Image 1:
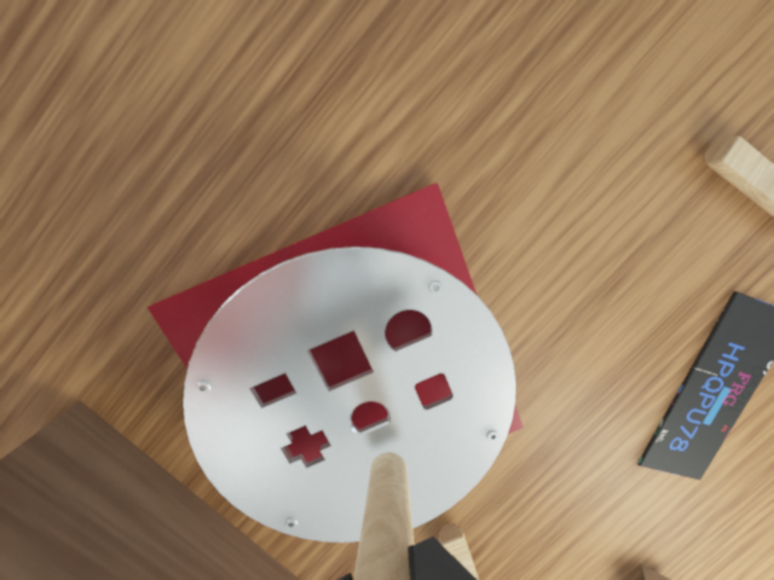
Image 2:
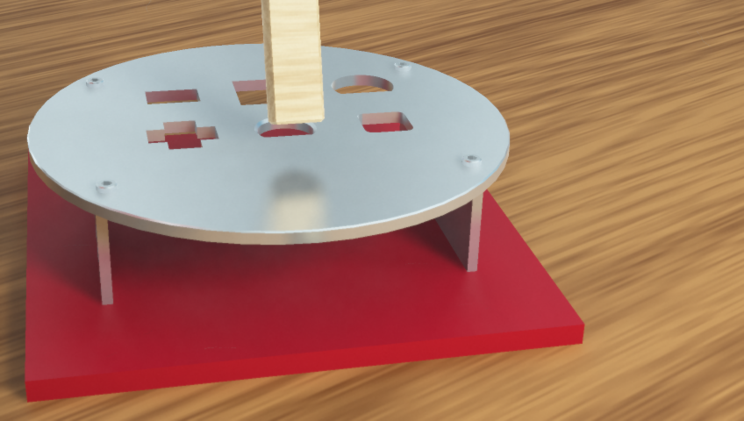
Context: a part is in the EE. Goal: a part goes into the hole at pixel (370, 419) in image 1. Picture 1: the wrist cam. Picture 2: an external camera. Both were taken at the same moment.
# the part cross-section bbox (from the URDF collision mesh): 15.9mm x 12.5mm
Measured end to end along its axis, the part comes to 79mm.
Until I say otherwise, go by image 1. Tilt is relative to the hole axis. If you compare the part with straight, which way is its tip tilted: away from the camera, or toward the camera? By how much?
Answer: Away from the camera, 19 degrees
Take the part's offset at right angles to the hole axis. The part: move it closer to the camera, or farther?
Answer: Closer
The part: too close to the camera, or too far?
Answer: Too far
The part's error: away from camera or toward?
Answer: Away from the camera.
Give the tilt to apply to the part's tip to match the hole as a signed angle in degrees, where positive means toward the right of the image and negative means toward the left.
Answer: -5°
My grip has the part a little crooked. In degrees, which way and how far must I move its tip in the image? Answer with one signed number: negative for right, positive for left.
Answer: 5°
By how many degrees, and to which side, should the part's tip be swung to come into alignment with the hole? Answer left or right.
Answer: 5 degrees, left
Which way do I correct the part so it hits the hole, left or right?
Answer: left
